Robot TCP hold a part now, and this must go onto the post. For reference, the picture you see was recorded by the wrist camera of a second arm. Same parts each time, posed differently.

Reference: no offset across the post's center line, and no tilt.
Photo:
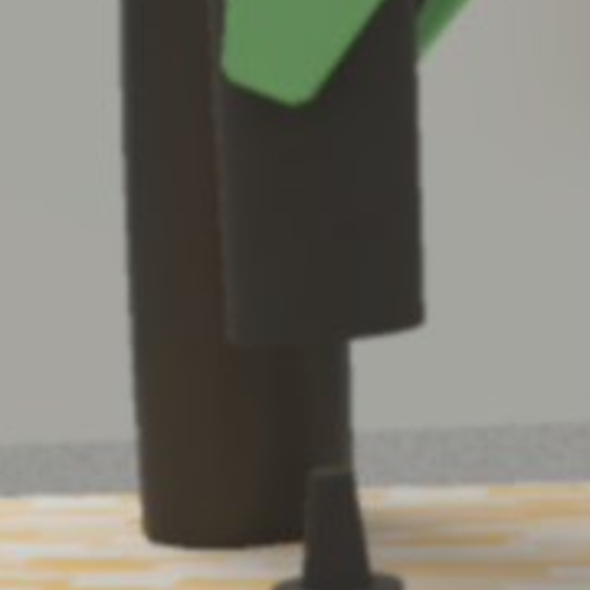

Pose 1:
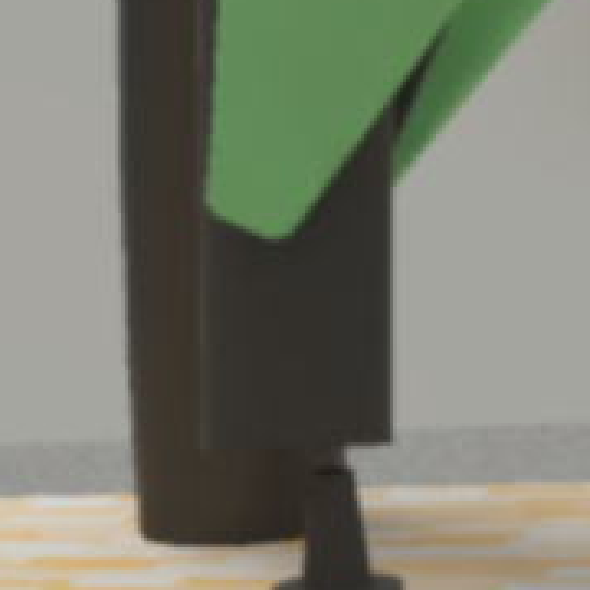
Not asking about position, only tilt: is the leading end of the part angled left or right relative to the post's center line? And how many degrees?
left, 2°

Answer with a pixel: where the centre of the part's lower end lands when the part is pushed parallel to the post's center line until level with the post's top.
(297, 471)

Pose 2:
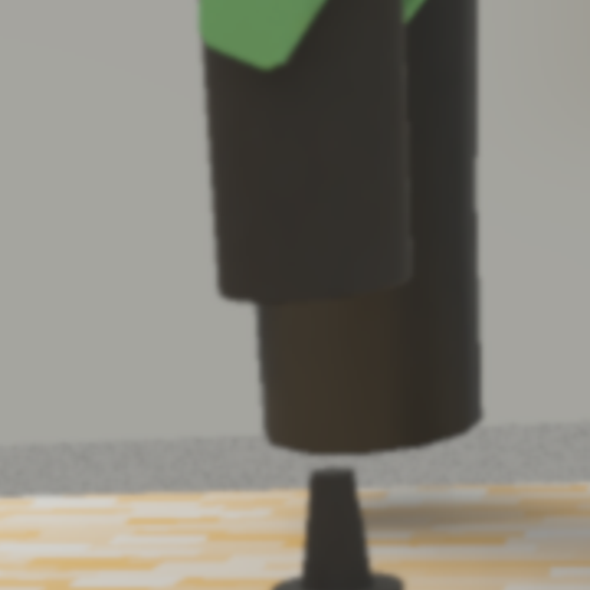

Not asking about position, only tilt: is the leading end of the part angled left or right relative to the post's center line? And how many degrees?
0°

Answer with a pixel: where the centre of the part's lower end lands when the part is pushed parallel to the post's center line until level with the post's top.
(321, 465)

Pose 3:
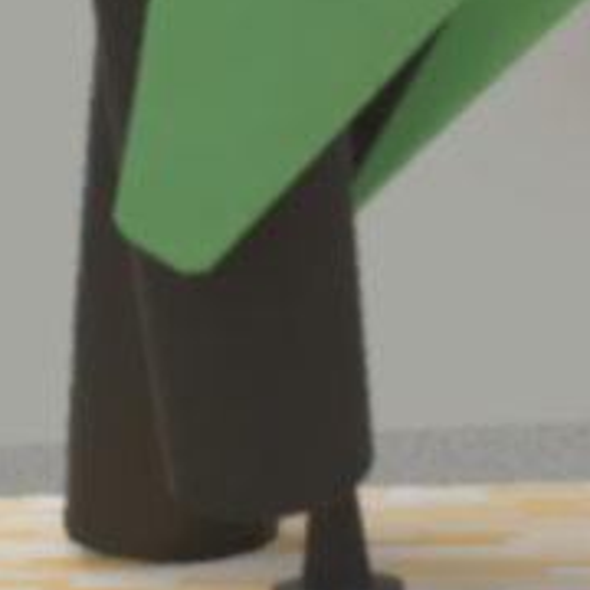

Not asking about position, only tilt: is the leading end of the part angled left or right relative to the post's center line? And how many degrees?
right, 3°

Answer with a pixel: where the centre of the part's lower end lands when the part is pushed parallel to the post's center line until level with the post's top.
(272, 504)

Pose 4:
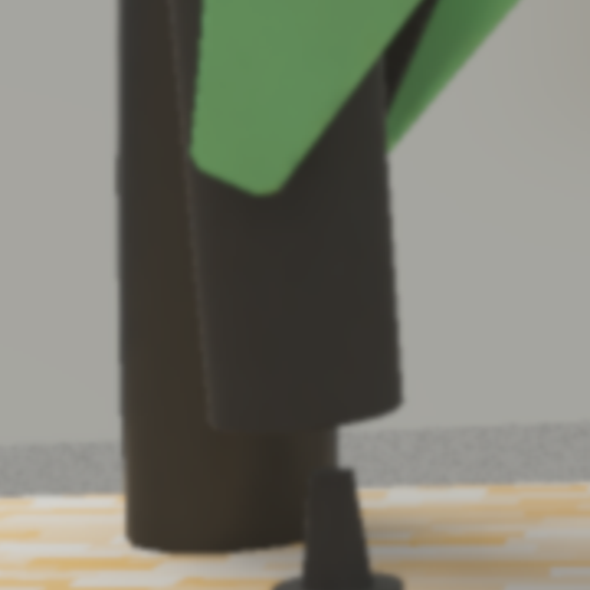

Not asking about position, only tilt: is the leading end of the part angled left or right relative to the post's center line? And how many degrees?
right, 2°

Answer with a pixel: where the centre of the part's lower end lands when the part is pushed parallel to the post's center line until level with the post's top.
(308, 475)

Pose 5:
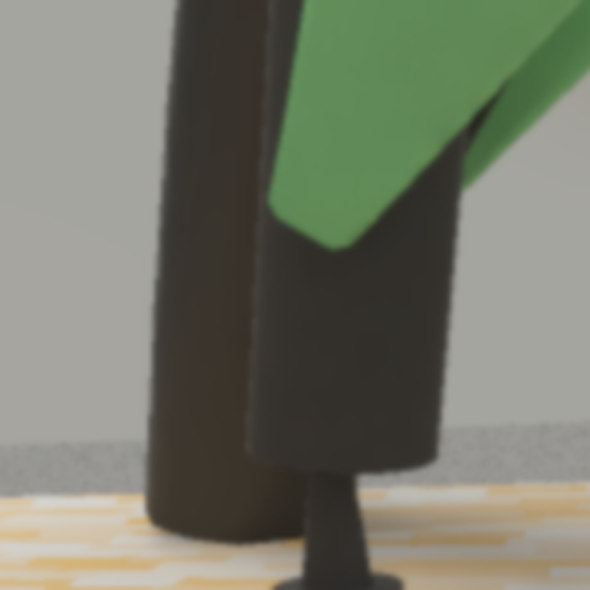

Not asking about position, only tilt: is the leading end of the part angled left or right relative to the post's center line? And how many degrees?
left, 6°

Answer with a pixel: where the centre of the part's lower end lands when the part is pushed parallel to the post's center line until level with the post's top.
(341, 467)

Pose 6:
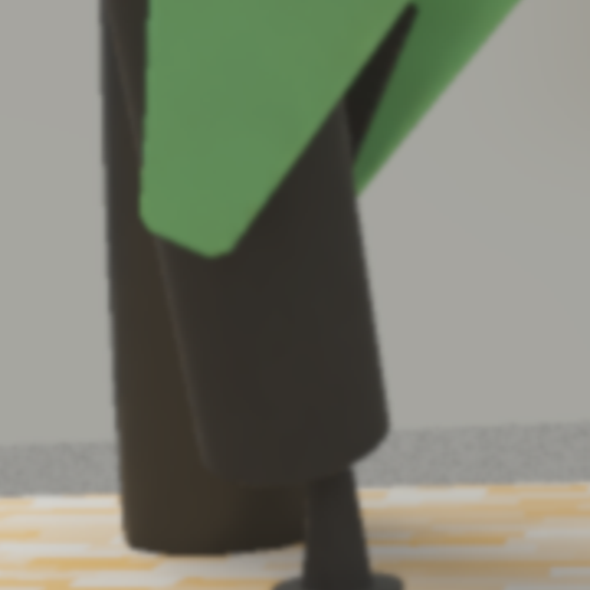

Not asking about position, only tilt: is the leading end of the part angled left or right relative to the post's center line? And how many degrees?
right, 6°

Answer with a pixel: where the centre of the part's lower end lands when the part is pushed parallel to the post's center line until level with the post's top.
(296, 471)

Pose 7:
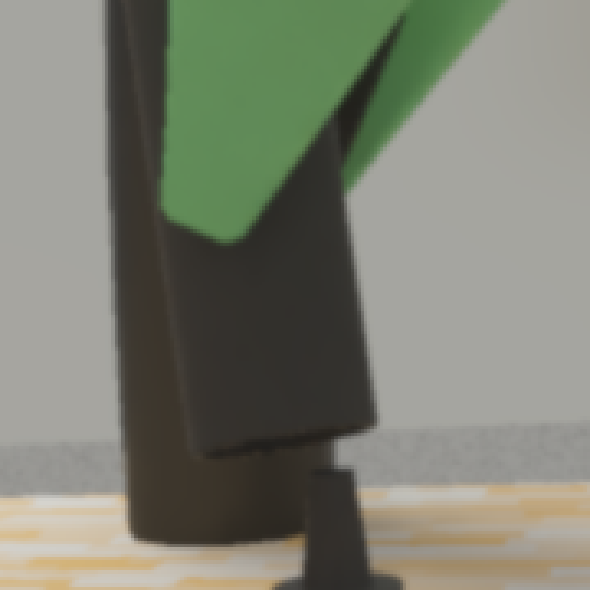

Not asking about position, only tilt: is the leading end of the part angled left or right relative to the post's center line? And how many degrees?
right, 5°

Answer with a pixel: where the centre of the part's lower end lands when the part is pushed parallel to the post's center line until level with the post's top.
(285, 472)
